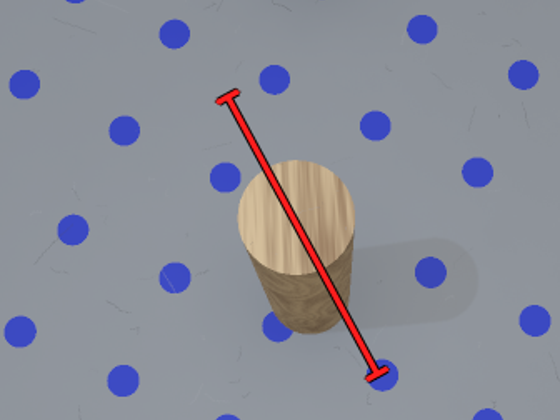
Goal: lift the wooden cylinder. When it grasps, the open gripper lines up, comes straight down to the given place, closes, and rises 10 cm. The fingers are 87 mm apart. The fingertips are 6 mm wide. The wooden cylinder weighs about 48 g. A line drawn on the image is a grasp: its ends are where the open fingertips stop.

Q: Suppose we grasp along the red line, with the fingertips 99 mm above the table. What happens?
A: It's held firmly, and lifts cleanly.
